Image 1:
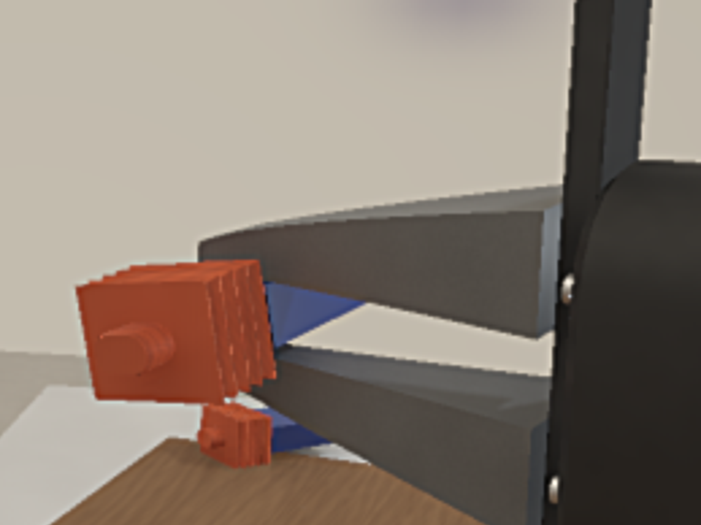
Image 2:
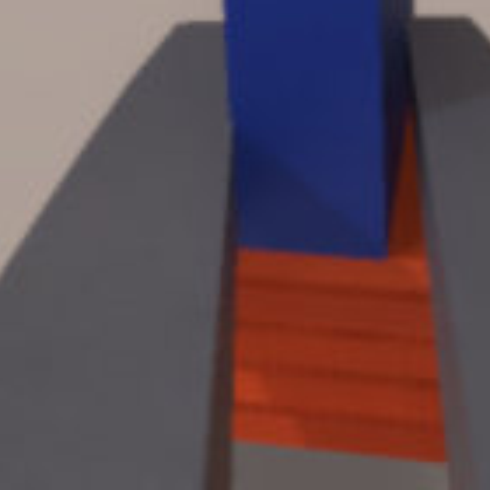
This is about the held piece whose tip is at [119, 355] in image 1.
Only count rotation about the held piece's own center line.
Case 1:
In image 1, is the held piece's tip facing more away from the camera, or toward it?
Toward
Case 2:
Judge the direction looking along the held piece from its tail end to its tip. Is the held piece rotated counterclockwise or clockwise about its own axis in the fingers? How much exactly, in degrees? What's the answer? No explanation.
Clockwise, 9 degrees
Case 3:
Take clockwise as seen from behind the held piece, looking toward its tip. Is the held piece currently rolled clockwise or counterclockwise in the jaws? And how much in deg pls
Clockwise, 9 degrees
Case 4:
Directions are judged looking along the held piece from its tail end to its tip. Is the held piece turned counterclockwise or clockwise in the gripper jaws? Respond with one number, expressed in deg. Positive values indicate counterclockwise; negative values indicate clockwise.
-9
